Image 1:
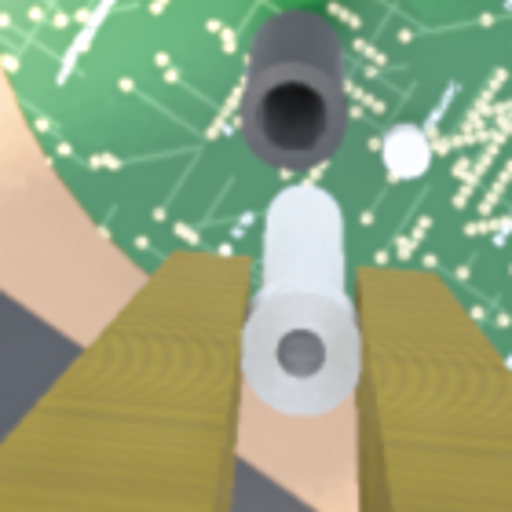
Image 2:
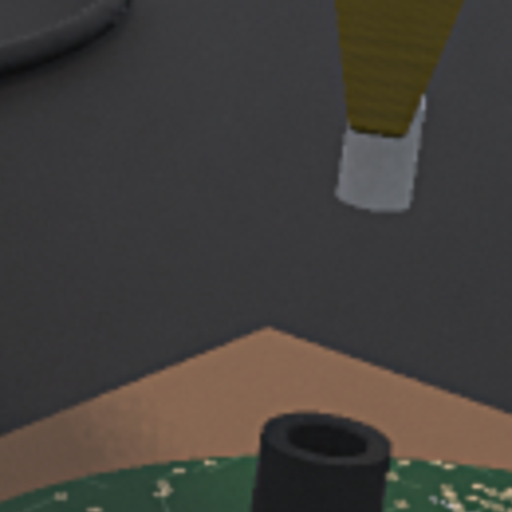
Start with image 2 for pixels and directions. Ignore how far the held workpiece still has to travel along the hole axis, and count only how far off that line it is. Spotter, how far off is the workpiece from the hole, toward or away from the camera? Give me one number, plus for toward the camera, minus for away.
+1.4 mm
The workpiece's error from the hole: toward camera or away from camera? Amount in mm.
Toward camera, 1.4 mm.
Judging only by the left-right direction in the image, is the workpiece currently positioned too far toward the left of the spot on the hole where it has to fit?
No
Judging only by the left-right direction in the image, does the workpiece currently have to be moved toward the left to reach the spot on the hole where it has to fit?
Yes
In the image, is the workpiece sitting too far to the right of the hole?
Yes
